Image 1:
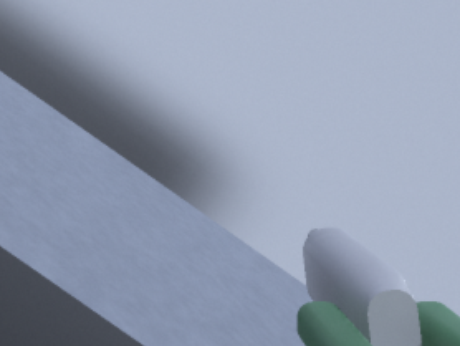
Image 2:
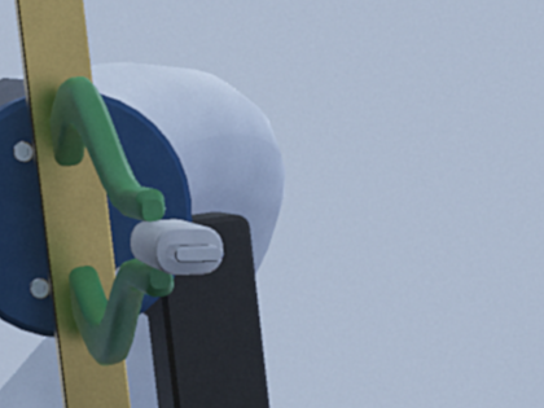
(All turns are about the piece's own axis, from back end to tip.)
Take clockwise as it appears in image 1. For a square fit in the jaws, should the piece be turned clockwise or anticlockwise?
Clockwise
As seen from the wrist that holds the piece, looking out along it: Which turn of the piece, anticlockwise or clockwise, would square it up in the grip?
Clockwise
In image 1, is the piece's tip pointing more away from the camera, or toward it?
Away
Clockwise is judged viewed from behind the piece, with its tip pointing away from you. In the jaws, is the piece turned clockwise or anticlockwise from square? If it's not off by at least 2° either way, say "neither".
Anticlockwise
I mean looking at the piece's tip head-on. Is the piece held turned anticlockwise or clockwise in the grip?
Clockwise
